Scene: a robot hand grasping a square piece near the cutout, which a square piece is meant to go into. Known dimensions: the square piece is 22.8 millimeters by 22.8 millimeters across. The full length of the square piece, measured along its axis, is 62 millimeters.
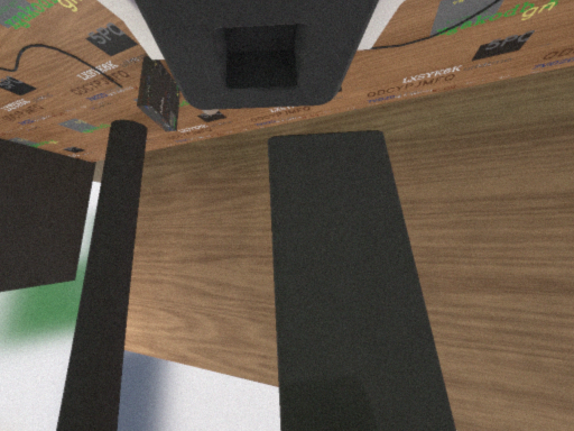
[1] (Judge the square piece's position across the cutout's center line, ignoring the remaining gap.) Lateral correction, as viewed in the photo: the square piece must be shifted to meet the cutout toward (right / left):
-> Left
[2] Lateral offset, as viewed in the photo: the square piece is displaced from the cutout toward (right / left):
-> Right
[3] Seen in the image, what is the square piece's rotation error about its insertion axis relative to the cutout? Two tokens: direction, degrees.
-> anticlockwise 2
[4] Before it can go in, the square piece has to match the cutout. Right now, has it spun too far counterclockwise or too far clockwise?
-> counterclockwise
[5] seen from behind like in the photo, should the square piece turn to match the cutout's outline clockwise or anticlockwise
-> clockwise
